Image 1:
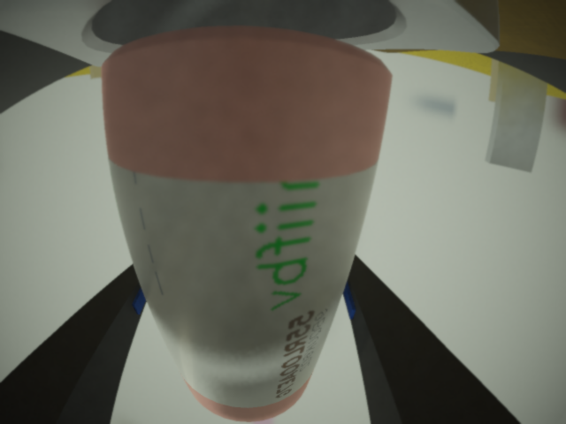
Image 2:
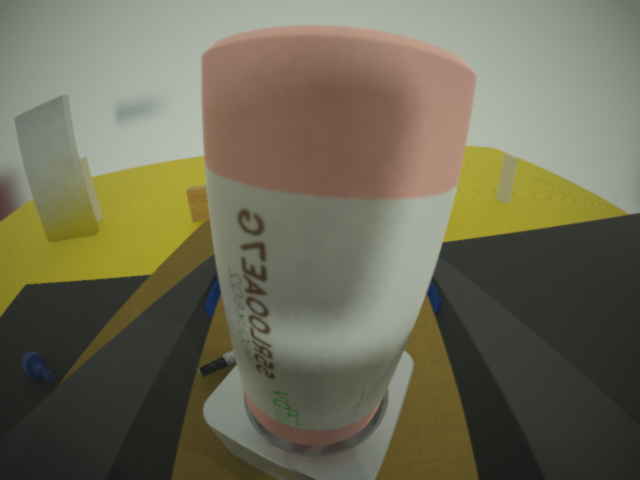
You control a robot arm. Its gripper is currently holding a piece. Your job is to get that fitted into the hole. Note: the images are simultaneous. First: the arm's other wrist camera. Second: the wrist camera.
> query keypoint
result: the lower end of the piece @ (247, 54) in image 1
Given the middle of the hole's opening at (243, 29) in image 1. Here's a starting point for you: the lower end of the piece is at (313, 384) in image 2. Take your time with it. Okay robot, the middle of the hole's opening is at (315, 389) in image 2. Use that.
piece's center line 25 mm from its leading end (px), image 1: (243, 154)
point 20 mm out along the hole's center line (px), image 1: (245, 108)
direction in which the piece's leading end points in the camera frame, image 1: [0.08, -0.88, -0.48]
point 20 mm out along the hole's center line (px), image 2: (314, 367)
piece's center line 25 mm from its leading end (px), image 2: (316, 353)
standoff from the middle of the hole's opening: 6.5 mm
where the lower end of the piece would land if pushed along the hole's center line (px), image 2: (313, 391)
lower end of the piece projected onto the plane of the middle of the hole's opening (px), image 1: (247, 28)
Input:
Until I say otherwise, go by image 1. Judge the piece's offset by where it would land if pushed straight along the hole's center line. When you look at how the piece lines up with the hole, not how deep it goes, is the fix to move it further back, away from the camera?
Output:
Yes
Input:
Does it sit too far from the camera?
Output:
No.
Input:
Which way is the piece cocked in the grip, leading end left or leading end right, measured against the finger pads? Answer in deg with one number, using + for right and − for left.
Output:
4
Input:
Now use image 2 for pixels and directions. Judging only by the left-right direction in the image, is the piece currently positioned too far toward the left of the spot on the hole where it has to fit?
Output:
Yes
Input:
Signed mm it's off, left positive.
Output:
1.1 mm
